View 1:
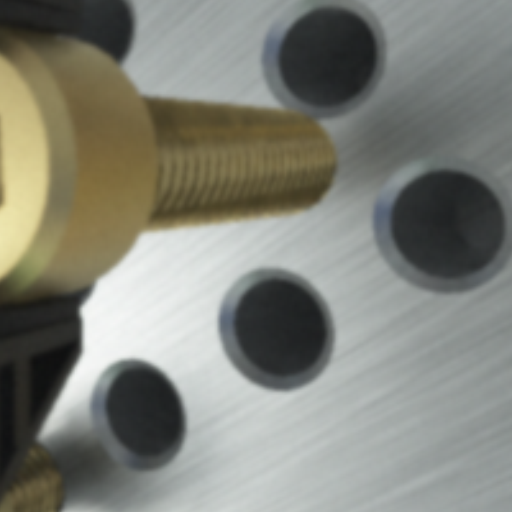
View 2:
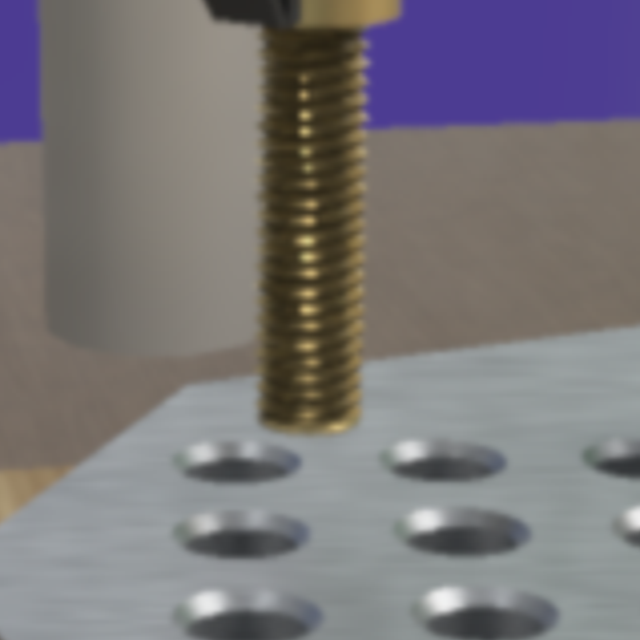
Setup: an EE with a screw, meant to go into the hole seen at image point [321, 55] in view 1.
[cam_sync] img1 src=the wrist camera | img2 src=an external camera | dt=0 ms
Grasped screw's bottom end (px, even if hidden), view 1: (287, 162)
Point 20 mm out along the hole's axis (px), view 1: (270, 42)
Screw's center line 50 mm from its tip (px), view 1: (102, 164)
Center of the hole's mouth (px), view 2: (241, 534)
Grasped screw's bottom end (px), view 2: (308, 421)
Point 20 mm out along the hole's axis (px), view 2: (241, 399)
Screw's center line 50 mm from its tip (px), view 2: (311, 80)
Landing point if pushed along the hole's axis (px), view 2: (307, 501)
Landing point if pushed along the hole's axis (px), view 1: (318, 163)
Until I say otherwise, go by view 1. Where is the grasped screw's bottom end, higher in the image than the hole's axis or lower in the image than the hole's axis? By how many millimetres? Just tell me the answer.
Lower, 16.8 mm
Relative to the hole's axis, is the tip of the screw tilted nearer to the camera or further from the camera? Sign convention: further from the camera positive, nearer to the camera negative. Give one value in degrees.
+0.1
